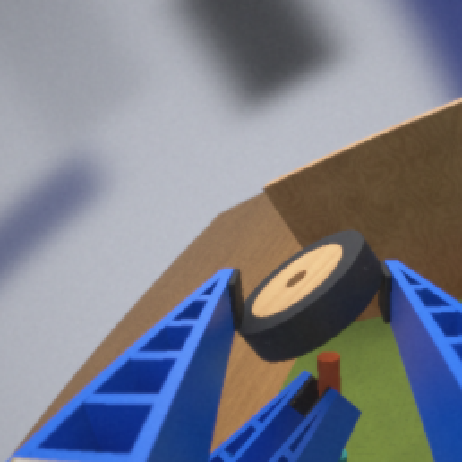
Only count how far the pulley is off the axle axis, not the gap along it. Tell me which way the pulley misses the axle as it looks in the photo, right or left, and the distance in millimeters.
Left, 2.9 millimeters
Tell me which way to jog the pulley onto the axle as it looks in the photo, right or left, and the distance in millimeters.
Right, 2.9 millimeters
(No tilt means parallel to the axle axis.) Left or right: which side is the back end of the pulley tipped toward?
Left
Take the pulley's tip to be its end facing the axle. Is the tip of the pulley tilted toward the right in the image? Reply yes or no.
yes
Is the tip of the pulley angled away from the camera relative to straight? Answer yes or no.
yes
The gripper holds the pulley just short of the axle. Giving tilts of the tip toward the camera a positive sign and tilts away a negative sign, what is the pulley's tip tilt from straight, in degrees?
-7°
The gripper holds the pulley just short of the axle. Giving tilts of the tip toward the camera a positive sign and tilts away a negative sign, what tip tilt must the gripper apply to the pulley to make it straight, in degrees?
+7°
